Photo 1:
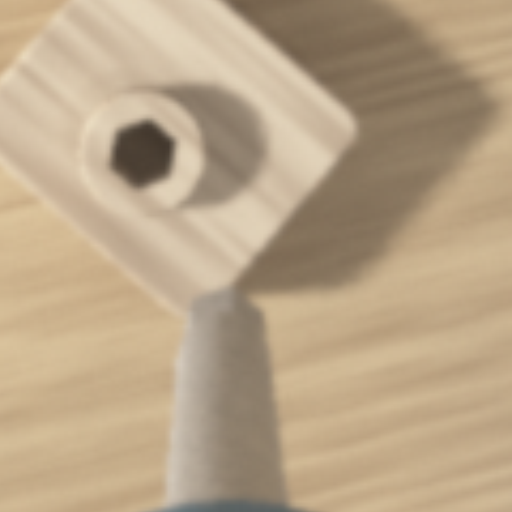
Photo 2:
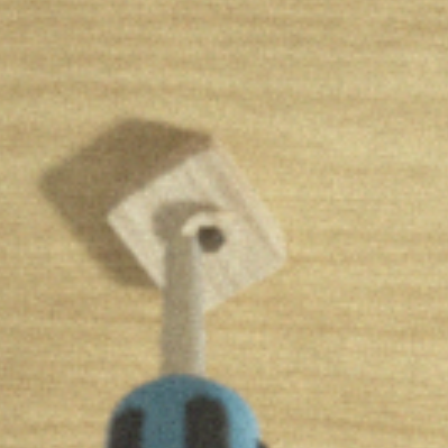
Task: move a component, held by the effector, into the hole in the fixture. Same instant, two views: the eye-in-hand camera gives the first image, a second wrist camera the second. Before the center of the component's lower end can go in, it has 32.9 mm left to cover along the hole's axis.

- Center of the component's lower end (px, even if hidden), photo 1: (223, 324)
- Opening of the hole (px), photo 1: (143, 154)
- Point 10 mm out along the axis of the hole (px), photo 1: (142, 165)
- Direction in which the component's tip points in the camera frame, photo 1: [0.00, 0.00, 1.00]
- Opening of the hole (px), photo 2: (209, 239)
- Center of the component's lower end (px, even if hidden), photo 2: (183, 249)
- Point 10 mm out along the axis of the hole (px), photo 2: (207, 258)
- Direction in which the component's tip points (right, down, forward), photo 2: [0.00, -0.55, 0.84]
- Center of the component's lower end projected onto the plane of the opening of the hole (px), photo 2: (189, 187)
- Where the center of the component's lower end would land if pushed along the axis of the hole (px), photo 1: (211, 256)

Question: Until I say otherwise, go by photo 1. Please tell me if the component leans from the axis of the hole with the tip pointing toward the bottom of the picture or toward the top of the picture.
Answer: Up

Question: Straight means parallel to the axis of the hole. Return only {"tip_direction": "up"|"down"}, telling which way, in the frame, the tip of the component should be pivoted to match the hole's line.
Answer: {"tip_direction": "down"}

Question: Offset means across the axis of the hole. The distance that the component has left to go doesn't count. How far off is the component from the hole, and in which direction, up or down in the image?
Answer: 12 mm down

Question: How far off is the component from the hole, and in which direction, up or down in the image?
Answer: 12 mm down
